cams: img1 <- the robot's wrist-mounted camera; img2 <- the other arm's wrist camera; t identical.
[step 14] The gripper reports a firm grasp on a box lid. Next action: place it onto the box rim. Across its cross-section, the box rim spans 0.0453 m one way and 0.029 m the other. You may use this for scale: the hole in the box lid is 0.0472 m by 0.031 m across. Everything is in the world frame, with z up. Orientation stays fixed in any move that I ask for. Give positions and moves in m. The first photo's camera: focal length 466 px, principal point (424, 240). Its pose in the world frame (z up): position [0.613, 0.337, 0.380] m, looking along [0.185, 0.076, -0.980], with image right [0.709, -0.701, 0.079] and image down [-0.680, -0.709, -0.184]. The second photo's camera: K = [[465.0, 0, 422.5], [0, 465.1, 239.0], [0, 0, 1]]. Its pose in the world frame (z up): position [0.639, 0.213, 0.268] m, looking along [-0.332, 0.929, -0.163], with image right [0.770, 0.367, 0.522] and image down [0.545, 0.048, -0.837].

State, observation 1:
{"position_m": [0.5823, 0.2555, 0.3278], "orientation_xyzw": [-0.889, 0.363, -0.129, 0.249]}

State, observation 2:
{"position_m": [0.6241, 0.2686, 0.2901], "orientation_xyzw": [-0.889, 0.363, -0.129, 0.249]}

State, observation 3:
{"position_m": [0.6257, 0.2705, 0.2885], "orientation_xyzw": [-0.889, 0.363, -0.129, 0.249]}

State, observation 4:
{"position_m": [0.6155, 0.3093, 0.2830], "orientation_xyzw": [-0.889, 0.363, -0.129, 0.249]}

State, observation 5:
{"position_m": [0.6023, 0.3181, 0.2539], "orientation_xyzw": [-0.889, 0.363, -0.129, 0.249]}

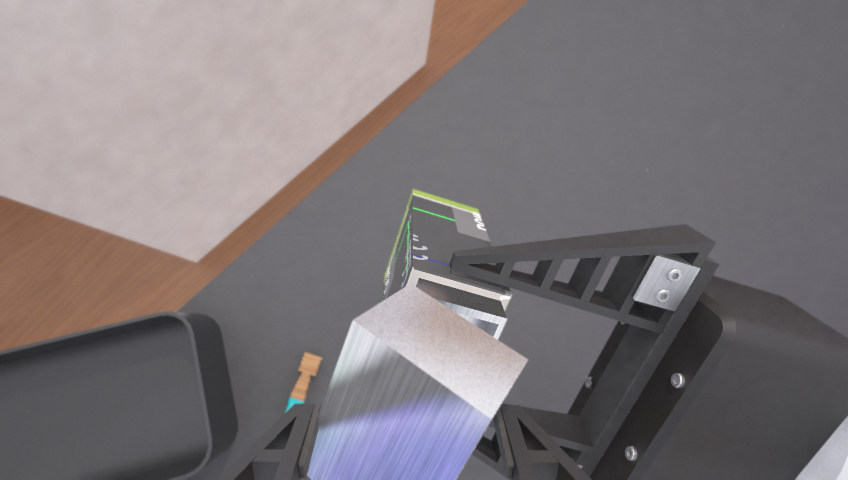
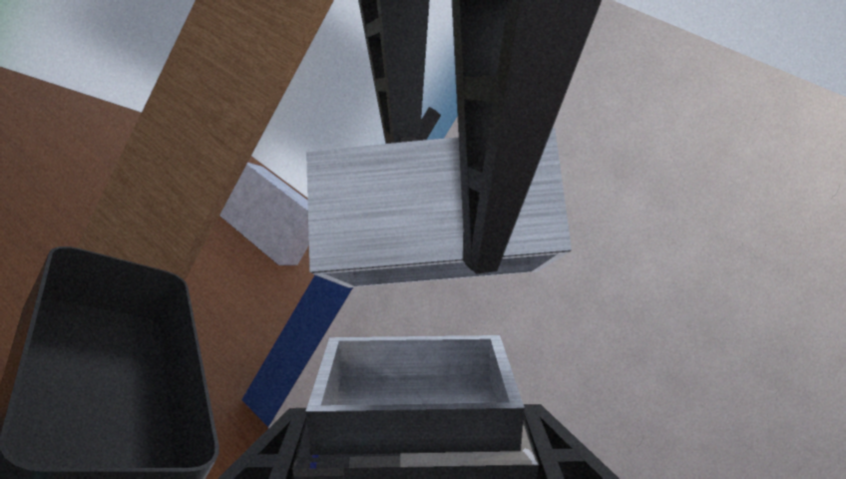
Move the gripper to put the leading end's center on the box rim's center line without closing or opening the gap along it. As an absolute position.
[0.6006, 0.3107, 0.2500]

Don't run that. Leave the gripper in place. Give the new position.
[0.6023, 0.3181, 0.2539]
